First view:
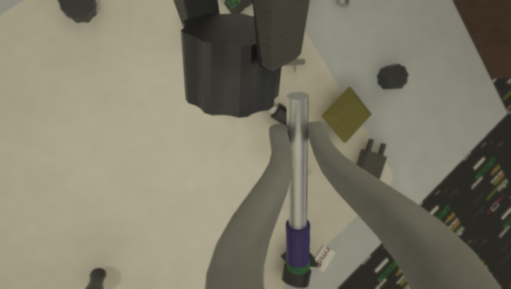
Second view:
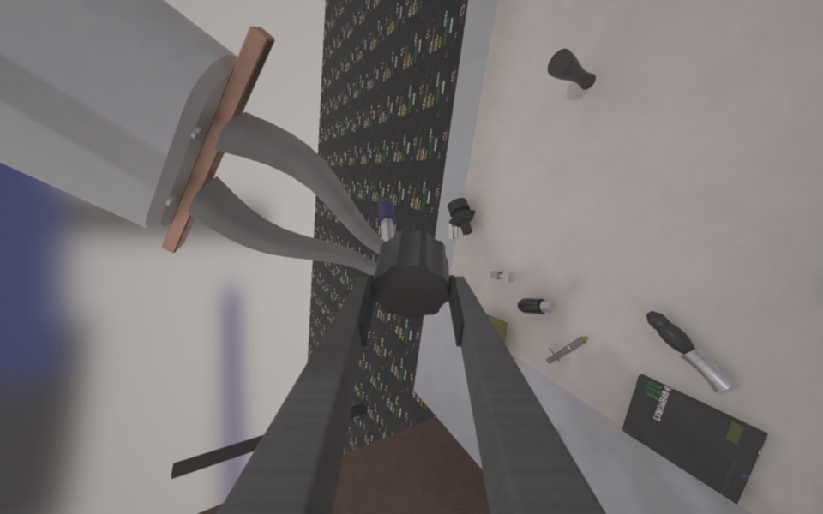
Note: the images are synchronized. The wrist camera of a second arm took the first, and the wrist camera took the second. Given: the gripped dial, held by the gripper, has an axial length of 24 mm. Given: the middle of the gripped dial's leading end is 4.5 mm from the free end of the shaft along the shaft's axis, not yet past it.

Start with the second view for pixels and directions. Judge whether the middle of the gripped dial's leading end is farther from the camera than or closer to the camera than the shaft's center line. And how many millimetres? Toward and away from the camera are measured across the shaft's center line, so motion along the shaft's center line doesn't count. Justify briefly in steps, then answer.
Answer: The second view: leading end at (413, 257), shaft at (391, 285)
The first view: leading end at (232, 94), shaft at (297, 95)
Let g be the gap along the axis, d the offset away from the second view's camera, and s the offset to the right in the second view
s ≈ 12.7 mm
In the second view it looks -12.6 mm out along the axis: 0.7 g + 0.71 d - 0.04 s = -12.6
In the first view it looks 1.0 mm out along the axis: 0.93 g + 0.28 d + 0.22 s = 1.0
Solving: g = 4.5 mm, d = -21.5 mm
=> 21.5 mm closer

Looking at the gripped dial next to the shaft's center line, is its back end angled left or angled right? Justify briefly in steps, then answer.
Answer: Leading end at (413, 257)
20 mm back along its center line: (411, 287)
If it were straight, that would be at (418, 286)
The difference has a component of 7.7 px left
At about 2.33 px/mm, that's 7.7 / 2.33 = 3.3 mm
Its back end leans asin(3.3 / 20) = 9° that way, so its leading end points right
=> left
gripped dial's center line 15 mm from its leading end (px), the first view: (232, 53)
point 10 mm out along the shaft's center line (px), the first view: (297, 69)
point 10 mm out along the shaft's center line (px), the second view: (392, 299)
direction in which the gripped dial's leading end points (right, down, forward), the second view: [0.06, -0.64, 0.77]
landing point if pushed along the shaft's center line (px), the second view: (412, 251)
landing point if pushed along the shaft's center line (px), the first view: (233, 105)

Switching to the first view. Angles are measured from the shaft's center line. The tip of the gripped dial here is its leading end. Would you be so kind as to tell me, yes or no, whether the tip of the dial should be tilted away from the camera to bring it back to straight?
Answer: No

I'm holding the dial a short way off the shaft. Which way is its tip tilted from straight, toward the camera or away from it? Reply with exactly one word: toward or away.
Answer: away
